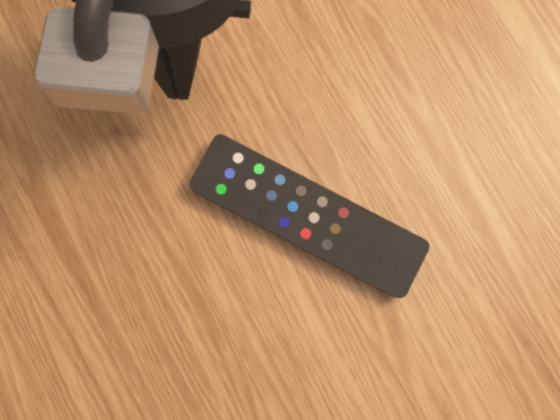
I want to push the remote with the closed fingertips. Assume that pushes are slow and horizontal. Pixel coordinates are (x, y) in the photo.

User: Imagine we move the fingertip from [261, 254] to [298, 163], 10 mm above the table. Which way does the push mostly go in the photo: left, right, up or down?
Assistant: up

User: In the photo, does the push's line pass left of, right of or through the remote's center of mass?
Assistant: Left of it

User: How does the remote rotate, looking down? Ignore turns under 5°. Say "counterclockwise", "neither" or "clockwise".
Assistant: clockwise
